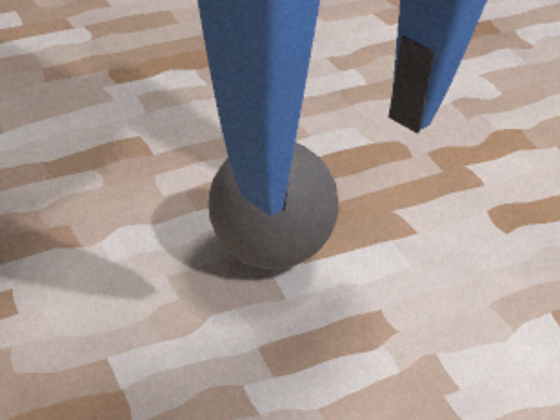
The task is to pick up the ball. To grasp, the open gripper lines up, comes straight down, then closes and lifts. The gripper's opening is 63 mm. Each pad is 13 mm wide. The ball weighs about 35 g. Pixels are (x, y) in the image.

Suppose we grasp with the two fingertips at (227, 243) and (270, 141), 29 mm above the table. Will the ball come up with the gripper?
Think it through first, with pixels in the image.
Way in: clear.
The fingers overlap it by 19 mm from their tips.
Width at the pads: 45 mm
Once gripped, the pads press on it about 15° from head-on.
Weight: about 35 g
Center of mass: (273, 204), 9 mm horizontally from the middle of where it's gripped
The pads can hold that.
Answer: Yes.
